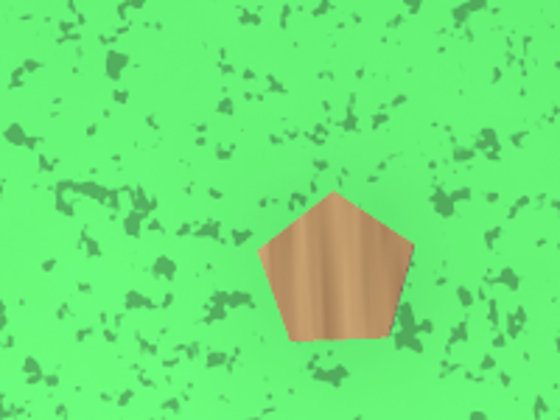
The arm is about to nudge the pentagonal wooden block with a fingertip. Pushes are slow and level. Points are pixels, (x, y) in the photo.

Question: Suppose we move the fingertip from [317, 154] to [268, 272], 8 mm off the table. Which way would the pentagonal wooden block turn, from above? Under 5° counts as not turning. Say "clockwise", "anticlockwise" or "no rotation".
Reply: anticlockwise
